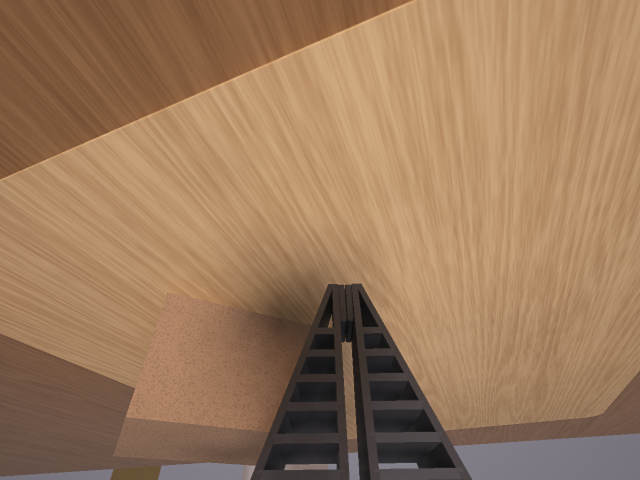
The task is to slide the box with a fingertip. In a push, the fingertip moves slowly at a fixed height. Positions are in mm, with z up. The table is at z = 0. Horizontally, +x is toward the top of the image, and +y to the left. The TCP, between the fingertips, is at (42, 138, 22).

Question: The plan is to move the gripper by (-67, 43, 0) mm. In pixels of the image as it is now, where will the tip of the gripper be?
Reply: (256, 363)

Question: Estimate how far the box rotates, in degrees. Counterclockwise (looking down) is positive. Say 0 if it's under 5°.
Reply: 0
